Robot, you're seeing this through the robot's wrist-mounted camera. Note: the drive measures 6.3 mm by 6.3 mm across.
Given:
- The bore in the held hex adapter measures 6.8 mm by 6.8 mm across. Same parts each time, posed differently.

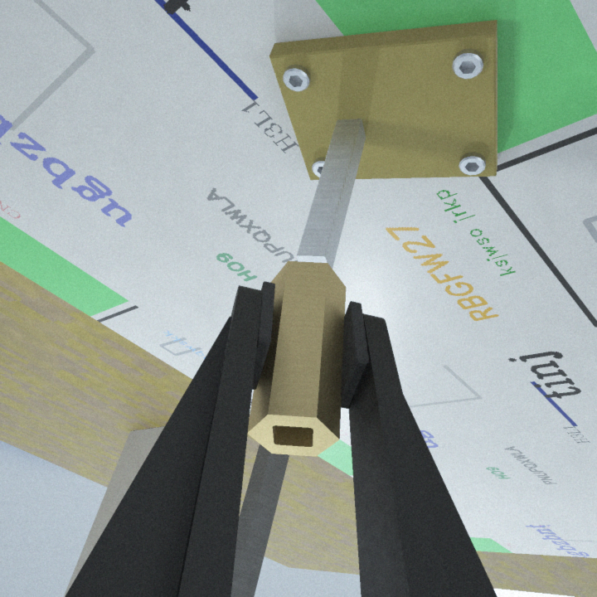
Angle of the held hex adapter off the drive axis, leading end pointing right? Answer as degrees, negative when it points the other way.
-7.3
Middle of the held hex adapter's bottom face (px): (308, 283)
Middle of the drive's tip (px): (313, 265)
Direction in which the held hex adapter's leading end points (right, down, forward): [0.08, -0.75, 0.65]
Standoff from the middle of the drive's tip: 4.9 mm

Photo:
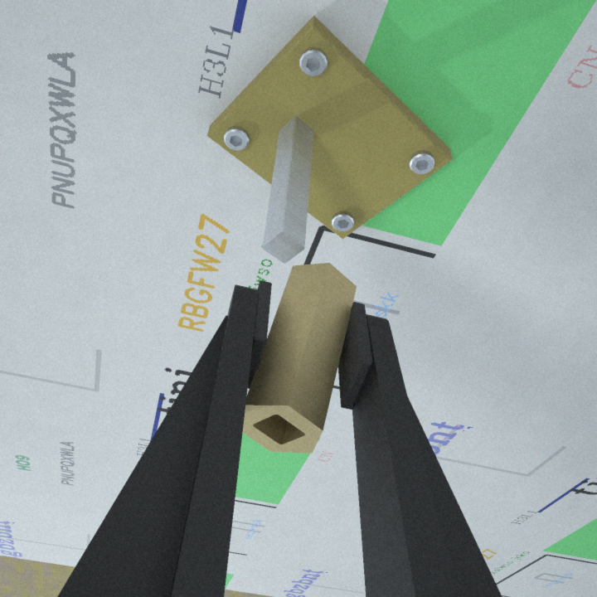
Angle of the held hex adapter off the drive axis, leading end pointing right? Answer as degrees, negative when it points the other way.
9.6
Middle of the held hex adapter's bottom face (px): (320, 287)
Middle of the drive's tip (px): (283, 248)
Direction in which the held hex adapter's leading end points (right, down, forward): [0.22, -0.69, 0.68]
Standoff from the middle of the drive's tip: 3.7 mm

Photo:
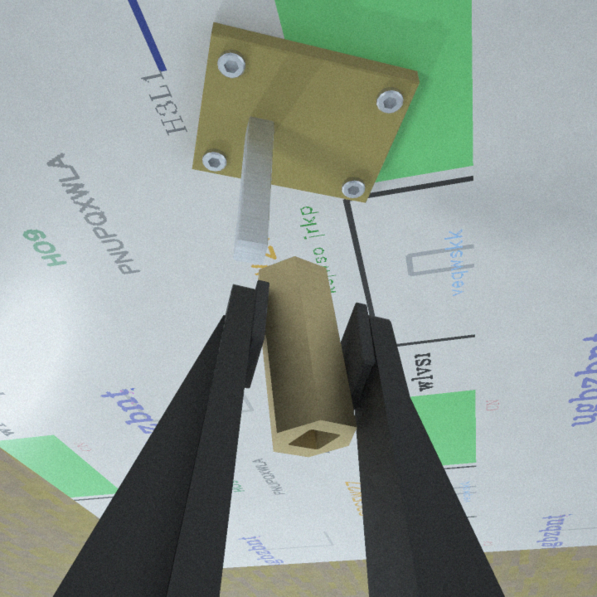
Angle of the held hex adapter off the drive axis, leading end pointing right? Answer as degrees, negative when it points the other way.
-7.7
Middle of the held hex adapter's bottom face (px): (290, 279)
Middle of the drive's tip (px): (250, 252)
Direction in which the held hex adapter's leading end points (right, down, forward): [-0.12, -0.81, 0.58]
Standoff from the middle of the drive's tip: 5.7 mm

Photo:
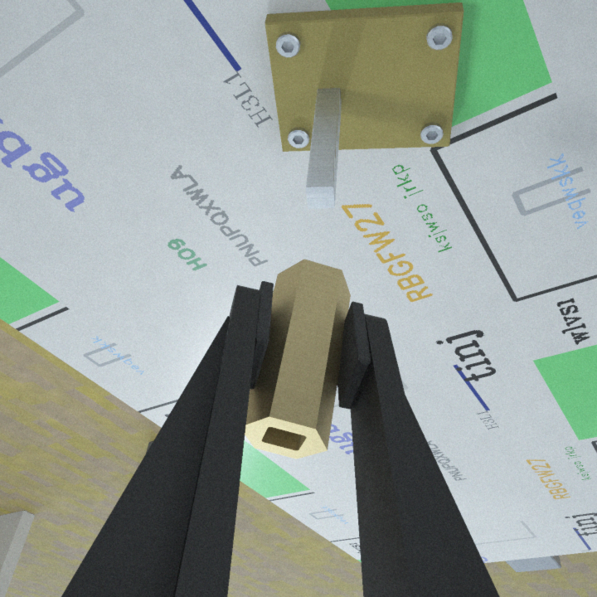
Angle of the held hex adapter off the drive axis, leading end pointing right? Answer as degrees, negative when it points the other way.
4.8
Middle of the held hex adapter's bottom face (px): (314, 283)
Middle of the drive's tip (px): (320, 197)
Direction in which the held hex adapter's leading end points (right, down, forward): [0.17, -0.78, 0.61]
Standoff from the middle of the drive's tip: 25.6 mm

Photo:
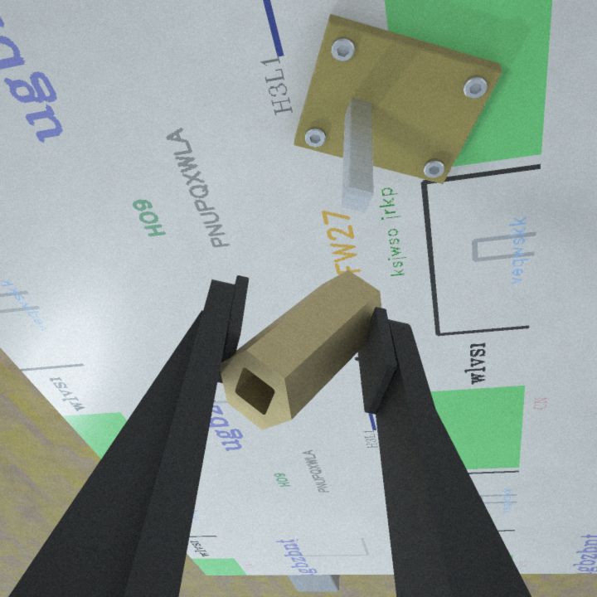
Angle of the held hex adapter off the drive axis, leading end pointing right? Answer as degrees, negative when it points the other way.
27.4
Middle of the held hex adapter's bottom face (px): (352, 304)
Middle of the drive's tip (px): (357, 200)
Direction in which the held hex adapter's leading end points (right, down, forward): [0.53, -0.41, 0.74]
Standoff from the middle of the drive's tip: 32.9 mm

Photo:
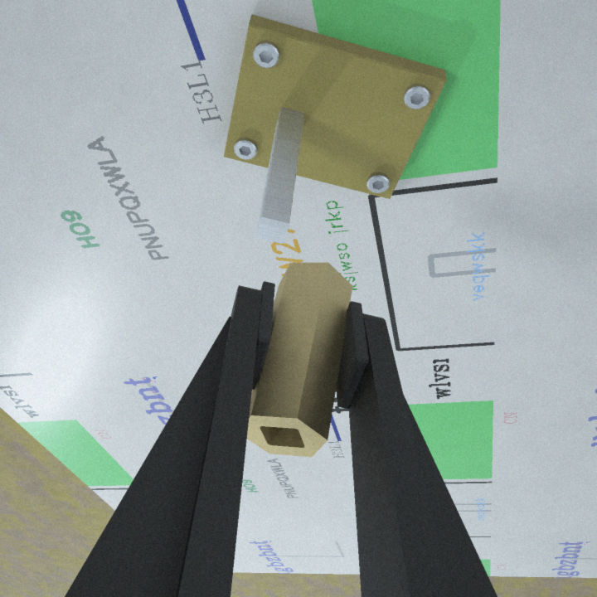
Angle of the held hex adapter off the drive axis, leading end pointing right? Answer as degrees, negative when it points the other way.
5.3
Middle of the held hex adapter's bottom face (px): (315, 284)
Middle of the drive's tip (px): (272, 230)
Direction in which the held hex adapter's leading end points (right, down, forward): [0.18, -0.76, 0.63]
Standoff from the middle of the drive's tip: 12.4 mm

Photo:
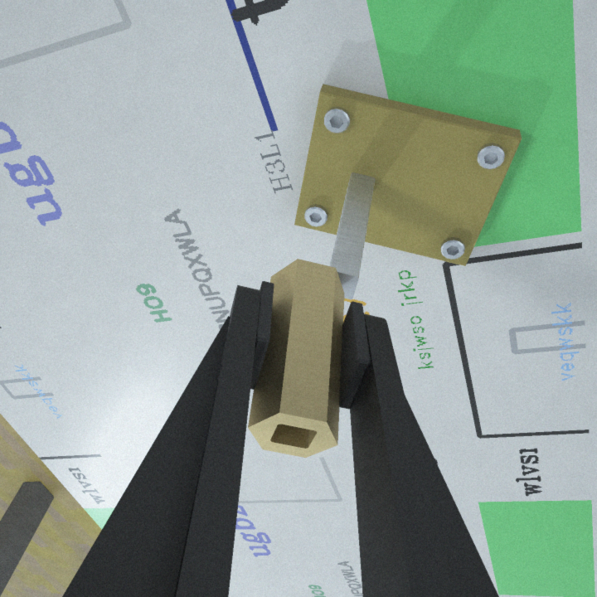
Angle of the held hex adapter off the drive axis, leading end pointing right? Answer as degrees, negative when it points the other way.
-6.5
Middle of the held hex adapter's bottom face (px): (308, 283)
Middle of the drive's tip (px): (340, 285)
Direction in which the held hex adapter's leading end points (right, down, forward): [0.08, -0.75, 0.65]
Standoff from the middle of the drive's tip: 2.3 mm

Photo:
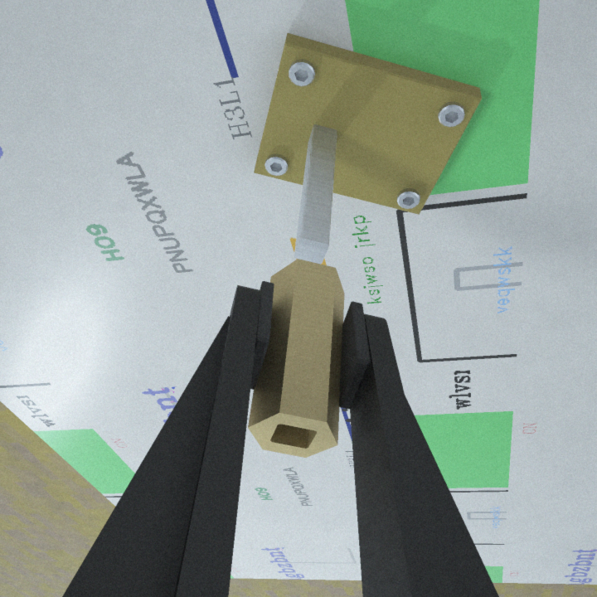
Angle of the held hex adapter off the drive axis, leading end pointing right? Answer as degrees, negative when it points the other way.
0.0
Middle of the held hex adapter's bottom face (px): (308, 283)
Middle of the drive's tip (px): (311, 251)
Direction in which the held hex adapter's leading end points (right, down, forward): [0.08, -0.75, 0.65]
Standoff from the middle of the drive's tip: 9.5 mm
